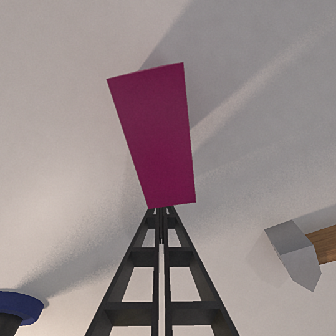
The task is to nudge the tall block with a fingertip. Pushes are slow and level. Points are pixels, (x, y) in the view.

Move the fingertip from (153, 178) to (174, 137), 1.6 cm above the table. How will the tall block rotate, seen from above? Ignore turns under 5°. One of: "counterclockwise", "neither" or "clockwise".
counterclockwise
